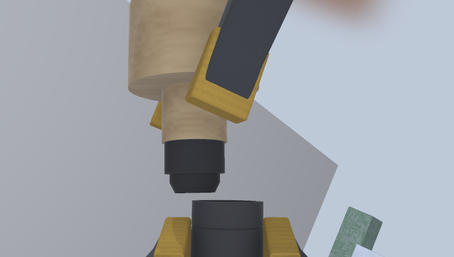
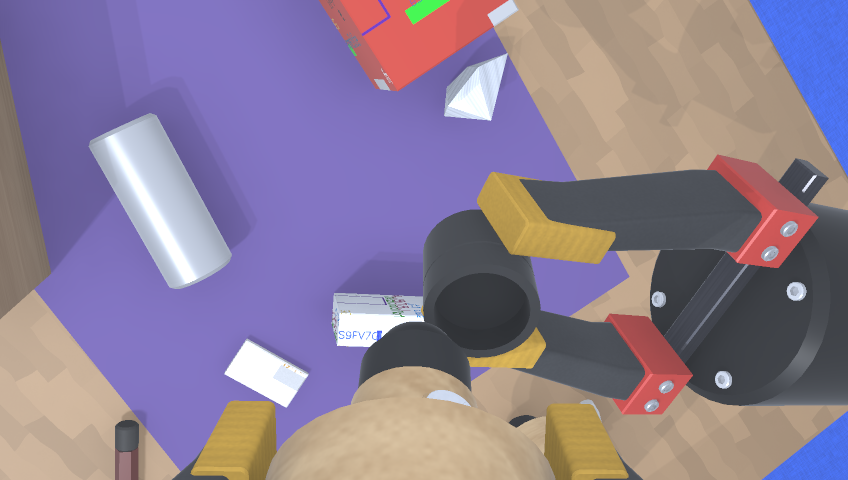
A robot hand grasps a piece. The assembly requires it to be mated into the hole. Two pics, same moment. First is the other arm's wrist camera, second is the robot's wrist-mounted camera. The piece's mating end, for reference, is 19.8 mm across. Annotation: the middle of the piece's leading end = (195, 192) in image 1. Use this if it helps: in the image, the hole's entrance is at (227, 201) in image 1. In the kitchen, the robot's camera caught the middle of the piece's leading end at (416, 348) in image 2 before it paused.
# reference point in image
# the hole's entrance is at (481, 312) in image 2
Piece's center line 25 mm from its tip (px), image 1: (194, 129)
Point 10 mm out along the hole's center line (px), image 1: (228, 173)
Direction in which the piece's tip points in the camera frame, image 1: [0.02, 0.99, -0.15]
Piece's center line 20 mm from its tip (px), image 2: (413, 414)
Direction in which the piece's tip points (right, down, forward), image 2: [0.01, -0.56, 0.83]
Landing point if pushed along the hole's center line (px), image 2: (416, 340)
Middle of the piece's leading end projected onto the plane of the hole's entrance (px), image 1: (194, 199)

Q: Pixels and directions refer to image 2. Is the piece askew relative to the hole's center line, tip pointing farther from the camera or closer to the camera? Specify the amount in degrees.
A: 2° closer

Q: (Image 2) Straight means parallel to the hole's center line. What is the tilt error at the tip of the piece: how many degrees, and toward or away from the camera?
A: 2° toward the camera

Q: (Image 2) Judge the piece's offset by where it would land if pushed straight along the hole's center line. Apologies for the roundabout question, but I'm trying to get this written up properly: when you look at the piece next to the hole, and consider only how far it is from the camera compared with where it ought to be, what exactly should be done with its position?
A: Move it closer to the camera

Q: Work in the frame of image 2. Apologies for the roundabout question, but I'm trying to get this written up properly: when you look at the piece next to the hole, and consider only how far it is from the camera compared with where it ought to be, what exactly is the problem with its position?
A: It's too far from the camera

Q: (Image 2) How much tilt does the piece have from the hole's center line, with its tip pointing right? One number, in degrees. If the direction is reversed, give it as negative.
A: 1

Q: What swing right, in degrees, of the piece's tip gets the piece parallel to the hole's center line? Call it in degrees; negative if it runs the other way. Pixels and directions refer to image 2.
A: -1

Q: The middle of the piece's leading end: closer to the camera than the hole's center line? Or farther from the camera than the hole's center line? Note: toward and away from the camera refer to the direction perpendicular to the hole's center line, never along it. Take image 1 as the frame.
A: Farther

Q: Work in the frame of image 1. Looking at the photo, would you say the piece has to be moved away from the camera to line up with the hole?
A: No
